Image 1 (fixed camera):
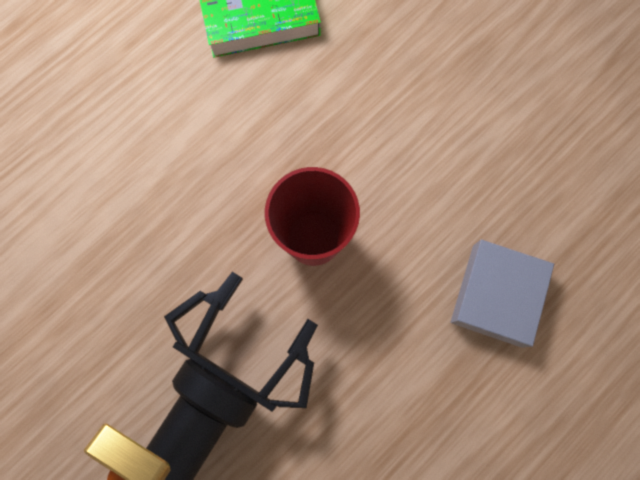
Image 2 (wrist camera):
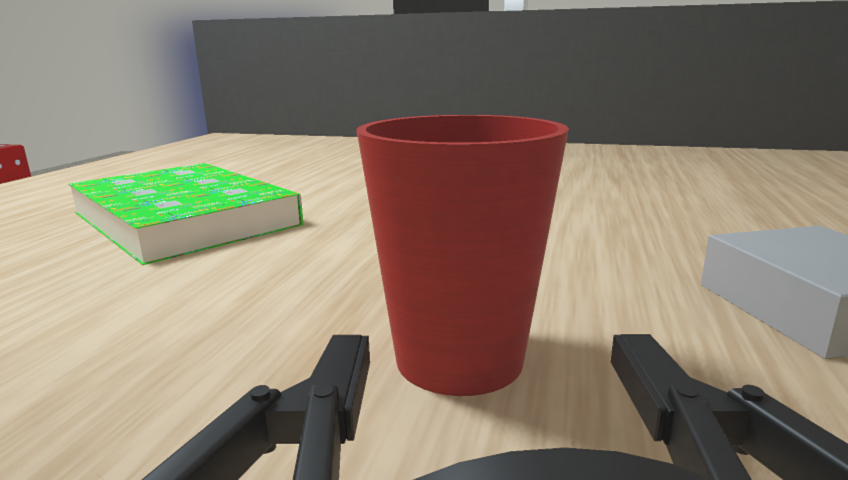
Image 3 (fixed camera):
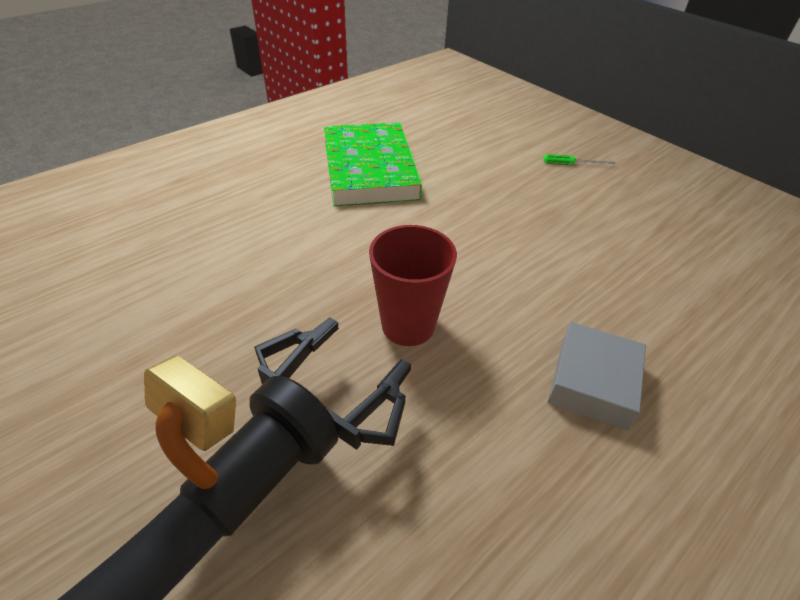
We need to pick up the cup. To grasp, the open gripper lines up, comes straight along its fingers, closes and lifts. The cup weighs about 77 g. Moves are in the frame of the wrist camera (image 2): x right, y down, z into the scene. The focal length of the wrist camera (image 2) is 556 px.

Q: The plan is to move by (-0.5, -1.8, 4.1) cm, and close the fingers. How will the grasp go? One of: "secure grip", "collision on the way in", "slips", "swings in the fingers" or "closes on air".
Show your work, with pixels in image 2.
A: Open fingertips: (368, 278) and (561, 277)
Their height above the table: 5.3 cm
Way in: clear.
The fingers overlap it by 0.4 cm from their tips.
They meet a corner or a slope.
That's too steep for friction to hold.
Answer: slips

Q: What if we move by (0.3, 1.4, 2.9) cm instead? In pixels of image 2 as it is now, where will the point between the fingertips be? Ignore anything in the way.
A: (488, 372)

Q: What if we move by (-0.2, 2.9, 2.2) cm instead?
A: (477, 421)

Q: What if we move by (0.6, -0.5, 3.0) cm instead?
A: (498, 315)

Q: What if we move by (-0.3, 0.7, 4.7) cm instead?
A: (466, 343)

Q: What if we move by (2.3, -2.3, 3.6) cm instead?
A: (540, 265)

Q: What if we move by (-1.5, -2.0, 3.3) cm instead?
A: (436, 273)

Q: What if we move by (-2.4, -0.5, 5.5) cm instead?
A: (413, 308)
